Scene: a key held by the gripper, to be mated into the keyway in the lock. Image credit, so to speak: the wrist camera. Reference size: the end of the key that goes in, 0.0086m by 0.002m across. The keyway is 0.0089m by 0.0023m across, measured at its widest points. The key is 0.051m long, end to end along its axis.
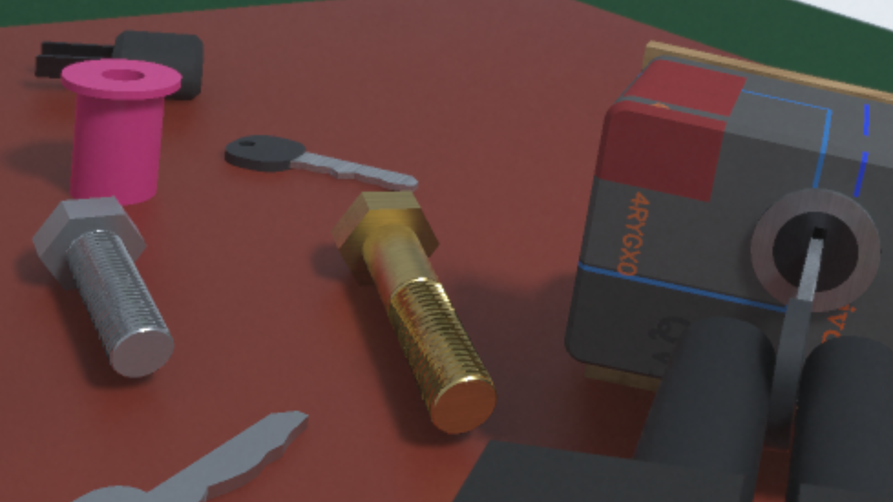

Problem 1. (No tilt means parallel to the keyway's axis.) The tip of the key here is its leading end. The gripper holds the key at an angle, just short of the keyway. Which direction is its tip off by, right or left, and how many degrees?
Right, 2 degrees
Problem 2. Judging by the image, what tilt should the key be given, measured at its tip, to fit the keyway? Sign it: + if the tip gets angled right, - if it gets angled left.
-2°
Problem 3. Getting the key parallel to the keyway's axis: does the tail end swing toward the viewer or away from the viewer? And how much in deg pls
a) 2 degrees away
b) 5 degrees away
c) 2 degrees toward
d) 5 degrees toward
a
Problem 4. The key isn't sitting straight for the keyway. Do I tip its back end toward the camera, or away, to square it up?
Away
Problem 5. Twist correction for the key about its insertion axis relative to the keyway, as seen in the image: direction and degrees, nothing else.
clockwise 4°
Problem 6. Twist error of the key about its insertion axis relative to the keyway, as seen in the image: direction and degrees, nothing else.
counterclockwise 4°
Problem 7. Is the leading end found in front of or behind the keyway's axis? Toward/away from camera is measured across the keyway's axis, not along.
behind
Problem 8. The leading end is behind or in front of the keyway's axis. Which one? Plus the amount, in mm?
behind, 0.8 mm
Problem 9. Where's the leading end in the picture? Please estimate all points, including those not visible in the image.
(814, 257)
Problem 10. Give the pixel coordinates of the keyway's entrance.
(815, 252)
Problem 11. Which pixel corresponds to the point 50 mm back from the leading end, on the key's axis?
(782, 404)
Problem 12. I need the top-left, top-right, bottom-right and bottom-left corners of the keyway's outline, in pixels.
(814, 226), (827, 229), (816, 277), (803, 274)
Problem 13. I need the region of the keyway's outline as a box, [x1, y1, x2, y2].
[803, 226, 827, 277]
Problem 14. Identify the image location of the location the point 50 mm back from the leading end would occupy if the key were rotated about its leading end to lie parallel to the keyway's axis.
(793, 421)
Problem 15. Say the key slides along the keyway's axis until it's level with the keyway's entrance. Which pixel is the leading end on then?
(815, 256)
